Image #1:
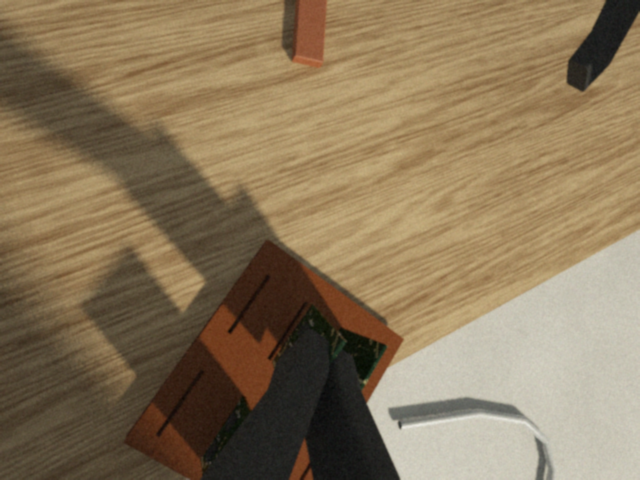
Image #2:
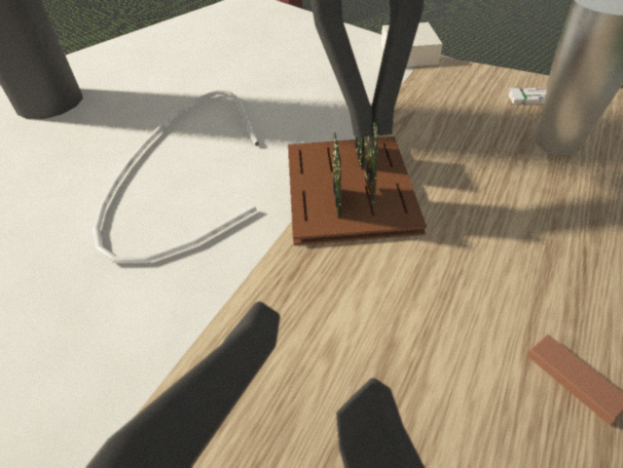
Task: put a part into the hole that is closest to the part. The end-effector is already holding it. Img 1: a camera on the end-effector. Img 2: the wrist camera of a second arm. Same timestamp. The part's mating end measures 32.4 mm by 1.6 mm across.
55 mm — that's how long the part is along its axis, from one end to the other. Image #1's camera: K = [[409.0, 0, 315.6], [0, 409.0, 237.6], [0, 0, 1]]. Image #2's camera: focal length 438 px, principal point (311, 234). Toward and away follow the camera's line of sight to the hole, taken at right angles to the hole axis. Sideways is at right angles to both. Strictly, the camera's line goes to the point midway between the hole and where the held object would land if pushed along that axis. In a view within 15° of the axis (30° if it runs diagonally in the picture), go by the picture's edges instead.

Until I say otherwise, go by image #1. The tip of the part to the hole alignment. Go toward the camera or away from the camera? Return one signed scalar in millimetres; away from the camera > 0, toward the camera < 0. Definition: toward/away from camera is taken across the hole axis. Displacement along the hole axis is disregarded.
0
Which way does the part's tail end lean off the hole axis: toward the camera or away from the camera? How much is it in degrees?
toward, 1°
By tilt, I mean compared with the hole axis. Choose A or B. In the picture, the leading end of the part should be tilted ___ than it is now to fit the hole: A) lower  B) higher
A
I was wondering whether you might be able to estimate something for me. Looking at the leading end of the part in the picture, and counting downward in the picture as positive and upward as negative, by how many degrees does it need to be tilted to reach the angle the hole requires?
+10°
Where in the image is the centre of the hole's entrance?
(288, 330)
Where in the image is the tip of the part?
(293, 333)
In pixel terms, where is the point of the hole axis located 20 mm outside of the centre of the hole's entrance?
(299, 336)
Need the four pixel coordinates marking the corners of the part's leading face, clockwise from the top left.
(311, 303), (314, 305), (274, 362), (271, 360)
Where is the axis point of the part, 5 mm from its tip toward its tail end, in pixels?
(294, 336)
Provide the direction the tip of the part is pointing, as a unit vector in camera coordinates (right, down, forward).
[-0.20, -0.07, 0.98]
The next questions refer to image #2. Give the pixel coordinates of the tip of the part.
(369, 190)
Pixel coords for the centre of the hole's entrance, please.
(369, 200)
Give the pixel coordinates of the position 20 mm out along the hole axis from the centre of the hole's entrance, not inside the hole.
(371, 178)
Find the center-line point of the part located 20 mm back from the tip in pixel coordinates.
(370, 165)
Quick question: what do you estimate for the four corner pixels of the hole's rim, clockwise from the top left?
(364, 185), (367, 185), (374, 215), (371, 216)
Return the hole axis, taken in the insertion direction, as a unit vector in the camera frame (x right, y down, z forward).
[0.04, 0.70, 0.72]
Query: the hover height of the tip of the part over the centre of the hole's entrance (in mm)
9 mm
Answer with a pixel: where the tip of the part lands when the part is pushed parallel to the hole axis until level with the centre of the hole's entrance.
(369, 200)
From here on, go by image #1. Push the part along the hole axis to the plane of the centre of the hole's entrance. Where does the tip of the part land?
(288, 330)
